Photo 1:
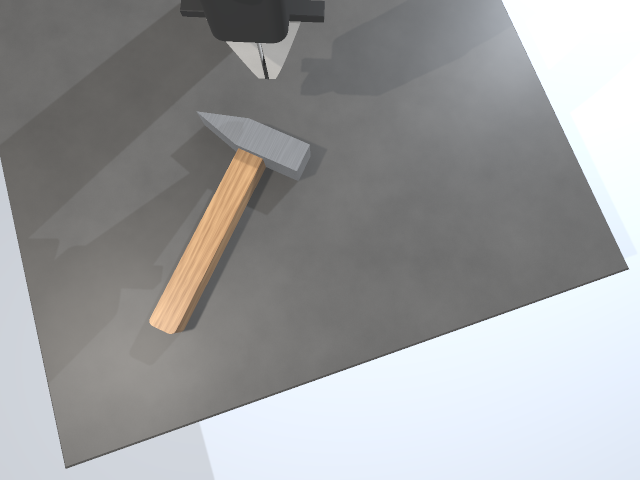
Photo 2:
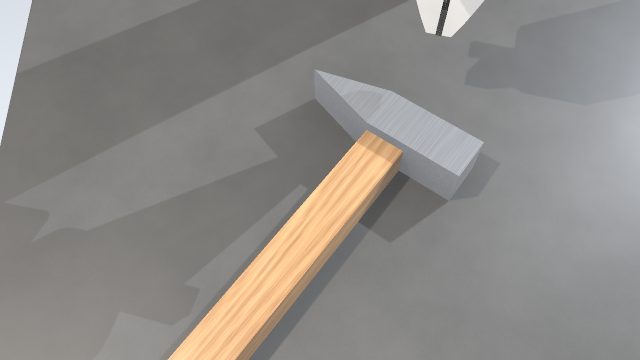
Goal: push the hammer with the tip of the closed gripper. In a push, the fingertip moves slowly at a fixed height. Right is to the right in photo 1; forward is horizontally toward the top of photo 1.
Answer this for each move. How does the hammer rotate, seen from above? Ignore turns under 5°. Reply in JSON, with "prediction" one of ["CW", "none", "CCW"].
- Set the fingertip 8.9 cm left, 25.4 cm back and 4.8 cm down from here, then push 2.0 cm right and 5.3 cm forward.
{"prediction": "none"}
